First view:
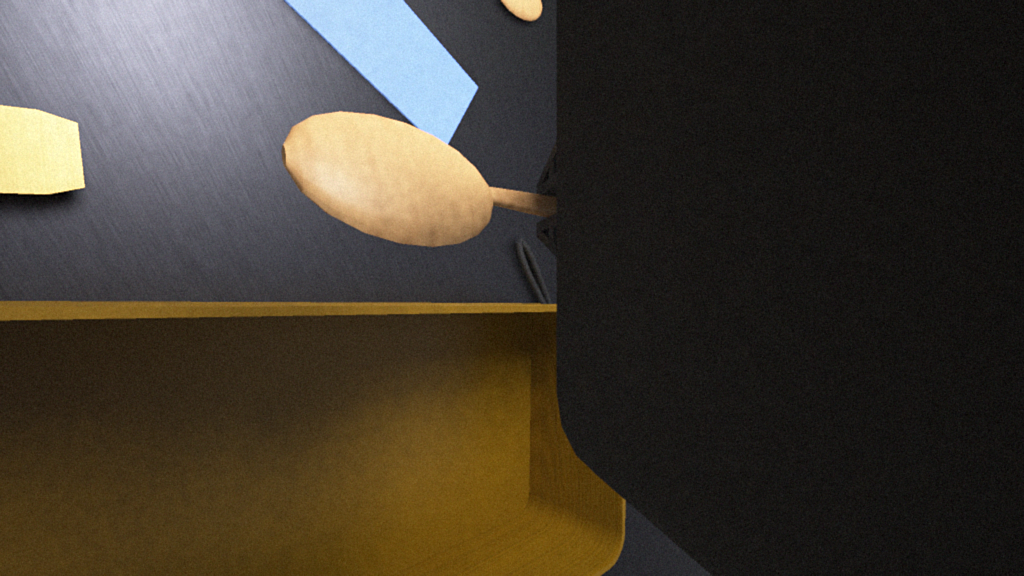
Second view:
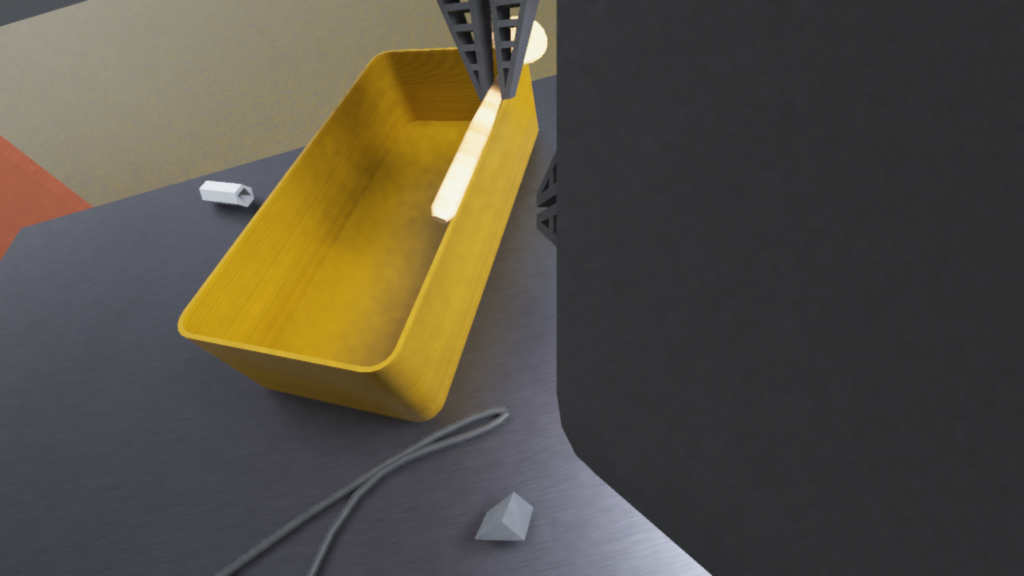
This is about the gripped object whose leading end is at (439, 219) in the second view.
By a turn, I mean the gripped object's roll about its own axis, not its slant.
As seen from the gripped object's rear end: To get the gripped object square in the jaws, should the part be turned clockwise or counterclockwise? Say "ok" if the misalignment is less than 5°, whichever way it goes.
Clockwise
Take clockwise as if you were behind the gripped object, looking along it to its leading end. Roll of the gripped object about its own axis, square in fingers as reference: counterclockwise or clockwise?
Counterclockwise
